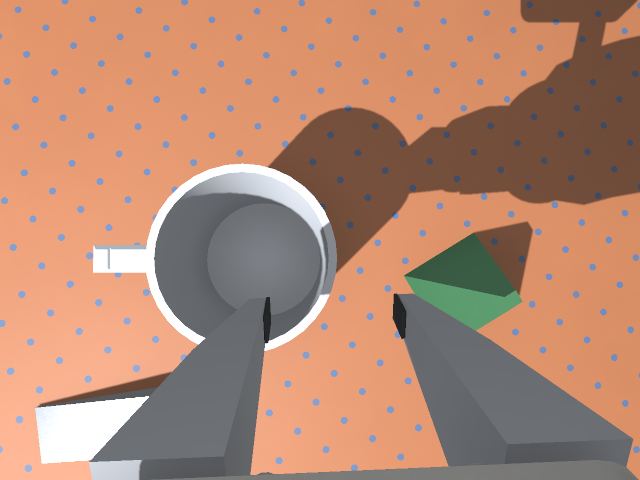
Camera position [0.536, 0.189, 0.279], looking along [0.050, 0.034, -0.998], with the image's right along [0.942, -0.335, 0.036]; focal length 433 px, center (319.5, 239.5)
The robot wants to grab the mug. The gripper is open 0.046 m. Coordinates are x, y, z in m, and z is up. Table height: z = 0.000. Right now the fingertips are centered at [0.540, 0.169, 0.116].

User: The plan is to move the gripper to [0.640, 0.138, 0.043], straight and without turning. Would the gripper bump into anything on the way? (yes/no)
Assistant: yes

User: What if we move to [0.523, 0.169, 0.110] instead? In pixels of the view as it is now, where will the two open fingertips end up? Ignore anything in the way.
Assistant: [228, 323] and [347, 319]

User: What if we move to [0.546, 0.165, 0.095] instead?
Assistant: [290, 310] and [399, 307]

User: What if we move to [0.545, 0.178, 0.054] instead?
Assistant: [282, 278] and [370, 275]

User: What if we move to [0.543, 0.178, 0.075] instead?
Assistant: [276, 280] and [374, 278]
